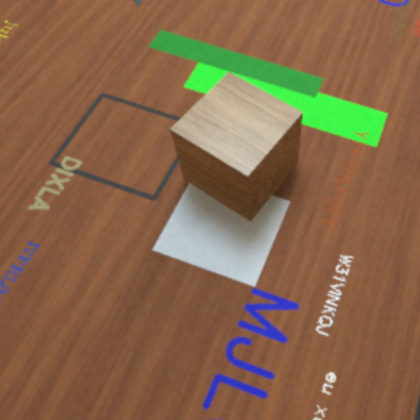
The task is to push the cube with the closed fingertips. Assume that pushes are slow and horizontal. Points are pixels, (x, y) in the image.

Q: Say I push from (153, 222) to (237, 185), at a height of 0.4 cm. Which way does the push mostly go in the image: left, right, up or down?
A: right

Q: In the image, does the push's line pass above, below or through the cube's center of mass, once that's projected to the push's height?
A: Below it

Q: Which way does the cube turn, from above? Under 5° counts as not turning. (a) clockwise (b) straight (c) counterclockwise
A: c
